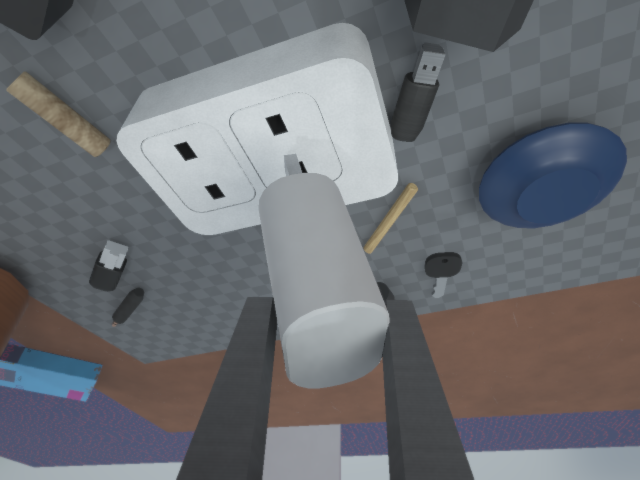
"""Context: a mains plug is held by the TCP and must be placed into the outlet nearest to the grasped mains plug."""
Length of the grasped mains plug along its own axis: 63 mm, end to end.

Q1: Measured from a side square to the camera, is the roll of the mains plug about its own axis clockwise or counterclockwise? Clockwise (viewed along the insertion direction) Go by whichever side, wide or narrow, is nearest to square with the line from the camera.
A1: clockwise

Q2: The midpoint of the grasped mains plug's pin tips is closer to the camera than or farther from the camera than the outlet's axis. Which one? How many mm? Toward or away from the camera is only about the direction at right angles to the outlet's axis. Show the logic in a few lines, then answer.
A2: Tip at [292, 188], outlet at [288, 148]
Gap along the axis ≈ 23.6 mm
Pushed straight in, it lands at [296, 146]
Its miss has a component of 3.6 px closer to the camera
Scale that way ≈ 2.15 px/mm
Offset = 3.6 / 2.15 = 1.7 mm
Answer: 1.7 mm closer

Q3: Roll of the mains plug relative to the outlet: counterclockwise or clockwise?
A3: clockwise

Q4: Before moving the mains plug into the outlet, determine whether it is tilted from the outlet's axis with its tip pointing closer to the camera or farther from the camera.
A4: farther
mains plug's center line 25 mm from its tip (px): [306, 240]
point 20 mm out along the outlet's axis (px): [284, 184]
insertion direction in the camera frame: [0.02, -0.76, 0.65]
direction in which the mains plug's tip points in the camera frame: [-0.22, -0.69, 0.69]
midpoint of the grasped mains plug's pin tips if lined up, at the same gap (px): [283, 191]
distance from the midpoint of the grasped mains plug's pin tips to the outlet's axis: 3.4 mm
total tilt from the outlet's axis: 14°
